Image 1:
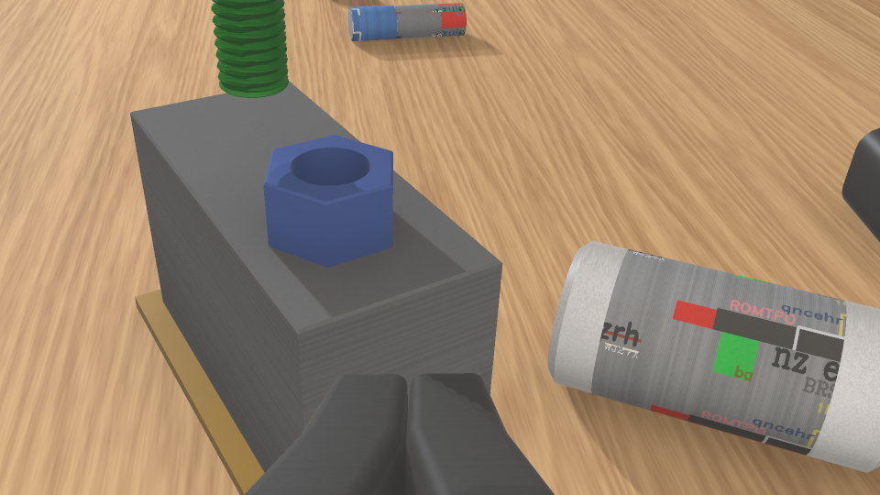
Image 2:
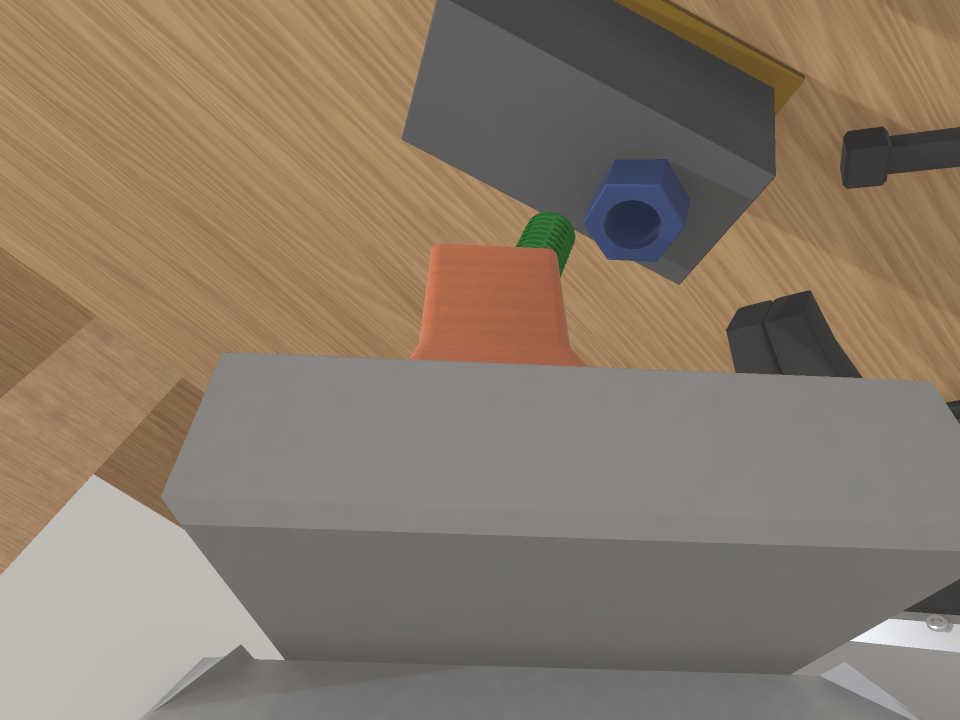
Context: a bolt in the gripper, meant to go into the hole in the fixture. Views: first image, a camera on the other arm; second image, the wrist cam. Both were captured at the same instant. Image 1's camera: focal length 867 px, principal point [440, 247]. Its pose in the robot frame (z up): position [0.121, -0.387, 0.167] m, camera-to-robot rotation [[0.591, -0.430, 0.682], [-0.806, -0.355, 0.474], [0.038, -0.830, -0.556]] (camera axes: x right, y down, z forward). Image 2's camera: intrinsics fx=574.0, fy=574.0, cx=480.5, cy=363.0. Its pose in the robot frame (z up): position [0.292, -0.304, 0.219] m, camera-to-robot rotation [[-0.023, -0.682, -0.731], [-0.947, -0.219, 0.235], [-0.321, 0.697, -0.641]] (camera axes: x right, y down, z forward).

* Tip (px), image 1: [254, 85]
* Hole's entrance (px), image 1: [330, 165]
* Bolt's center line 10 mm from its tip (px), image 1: [249, 27]
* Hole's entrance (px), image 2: [632, 225]
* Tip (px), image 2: [550, 233]
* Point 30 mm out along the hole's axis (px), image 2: [609, 305]
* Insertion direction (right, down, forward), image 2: [0.32, -0.70, 0.64]
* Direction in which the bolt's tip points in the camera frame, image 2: [0.32, -0.69, 0.65]
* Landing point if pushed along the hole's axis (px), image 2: [559, 212]
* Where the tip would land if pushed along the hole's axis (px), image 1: [258, 134]

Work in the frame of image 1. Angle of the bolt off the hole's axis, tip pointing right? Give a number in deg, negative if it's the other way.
-1

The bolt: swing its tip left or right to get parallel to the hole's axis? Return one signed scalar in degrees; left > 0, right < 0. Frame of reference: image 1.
-1
